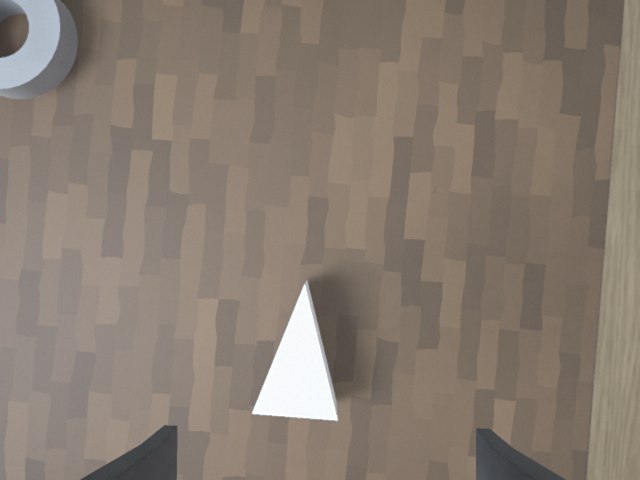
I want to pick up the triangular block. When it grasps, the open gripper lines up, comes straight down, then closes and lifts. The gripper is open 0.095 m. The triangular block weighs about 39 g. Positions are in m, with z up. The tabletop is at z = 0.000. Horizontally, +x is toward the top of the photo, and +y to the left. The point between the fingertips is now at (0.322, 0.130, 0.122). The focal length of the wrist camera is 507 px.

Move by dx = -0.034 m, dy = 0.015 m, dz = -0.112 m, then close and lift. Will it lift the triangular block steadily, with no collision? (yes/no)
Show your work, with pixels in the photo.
Open fingertips: (210, 429) and (386, 431)
Their height above the table: 0.010 m
Way in: clear.
Between the pads: nothing. They close 0.004 m to the side of it.
Answer: no

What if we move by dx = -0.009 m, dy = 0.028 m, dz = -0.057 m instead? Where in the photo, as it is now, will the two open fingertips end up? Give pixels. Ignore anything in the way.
(150, 417) and (370, 419)

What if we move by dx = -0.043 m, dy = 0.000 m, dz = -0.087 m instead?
(229, 465) and (423, 467)

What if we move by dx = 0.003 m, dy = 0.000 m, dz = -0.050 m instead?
(212, 395) and (440, 397)
